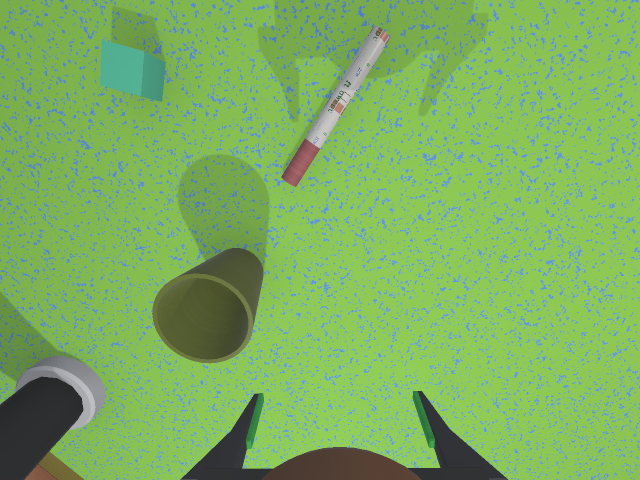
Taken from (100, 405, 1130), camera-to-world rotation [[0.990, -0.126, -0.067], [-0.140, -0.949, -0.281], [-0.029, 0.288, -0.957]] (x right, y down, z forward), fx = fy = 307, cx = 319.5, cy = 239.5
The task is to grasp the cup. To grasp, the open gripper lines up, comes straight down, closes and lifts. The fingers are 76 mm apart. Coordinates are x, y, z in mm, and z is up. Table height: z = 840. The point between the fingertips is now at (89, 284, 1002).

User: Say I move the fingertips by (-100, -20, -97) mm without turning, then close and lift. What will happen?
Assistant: A finger catches its edge, and pushes it aside.

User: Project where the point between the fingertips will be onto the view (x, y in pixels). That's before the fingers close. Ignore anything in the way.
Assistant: (220, 337)

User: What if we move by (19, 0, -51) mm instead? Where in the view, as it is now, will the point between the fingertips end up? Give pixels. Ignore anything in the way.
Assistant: (363, 333)

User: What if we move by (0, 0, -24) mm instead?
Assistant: (336, 363)

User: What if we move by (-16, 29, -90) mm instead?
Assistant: (309, 276)

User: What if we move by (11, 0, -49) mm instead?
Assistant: (351, 336)

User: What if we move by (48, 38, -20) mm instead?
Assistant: (418, 299)

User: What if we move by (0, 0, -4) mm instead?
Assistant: (337, 389)

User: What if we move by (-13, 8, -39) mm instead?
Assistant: (313, 338)

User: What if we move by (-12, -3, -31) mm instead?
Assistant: (317, 361)
